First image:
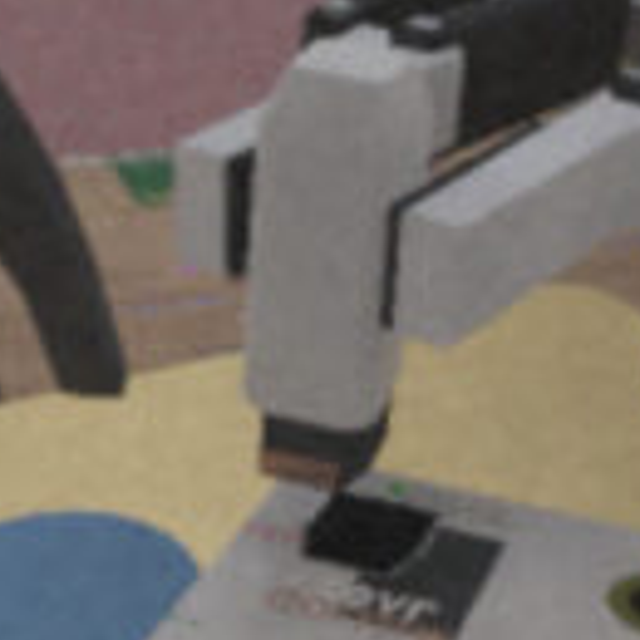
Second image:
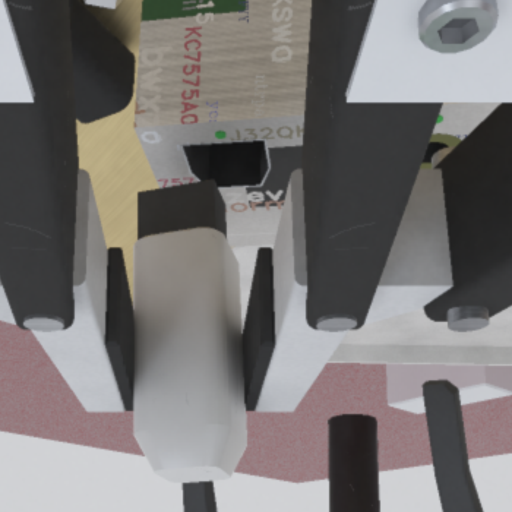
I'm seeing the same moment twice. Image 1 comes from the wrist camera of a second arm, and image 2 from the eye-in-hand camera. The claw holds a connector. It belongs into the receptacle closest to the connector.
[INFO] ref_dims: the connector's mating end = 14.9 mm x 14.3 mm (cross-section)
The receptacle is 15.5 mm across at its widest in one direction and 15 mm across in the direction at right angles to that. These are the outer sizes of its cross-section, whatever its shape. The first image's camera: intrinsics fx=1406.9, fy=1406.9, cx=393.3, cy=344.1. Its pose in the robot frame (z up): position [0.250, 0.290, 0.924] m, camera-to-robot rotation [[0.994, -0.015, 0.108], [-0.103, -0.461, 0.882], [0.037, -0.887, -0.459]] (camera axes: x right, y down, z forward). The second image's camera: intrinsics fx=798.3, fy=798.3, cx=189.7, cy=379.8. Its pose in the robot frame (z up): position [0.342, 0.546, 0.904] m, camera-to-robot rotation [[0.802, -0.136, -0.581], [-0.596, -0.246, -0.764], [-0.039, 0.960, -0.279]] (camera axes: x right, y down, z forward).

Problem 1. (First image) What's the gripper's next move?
Tilt the connector's rear end 4 degrees left, pivoting on its tip. Roll it 5 degrees clockwise, as seen from its rear end. Move the connector 6.4 mm right and 4.2 mm to the near side. Then slide it straight in.
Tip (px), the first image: x=317, y=454
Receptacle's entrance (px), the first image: x=366, y=532
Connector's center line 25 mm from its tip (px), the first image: x=333, y=275
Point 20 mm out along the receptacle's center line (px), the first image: x=371, y=394
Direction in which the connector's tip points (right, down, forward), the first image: [-0.10, 0.88, 0.47]
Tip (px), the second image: x=186, y=205
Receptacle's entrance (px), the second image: x=228, y=165
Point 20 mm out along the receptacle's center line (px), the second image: x=225, y=262
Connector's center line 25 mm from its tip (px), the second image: x=189, y=329
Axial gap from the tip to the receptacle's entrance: 8.7 mm
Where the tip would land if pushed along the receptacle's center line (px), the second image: x=188, y=163
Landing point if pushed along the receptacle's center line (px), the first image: x=316, y=512
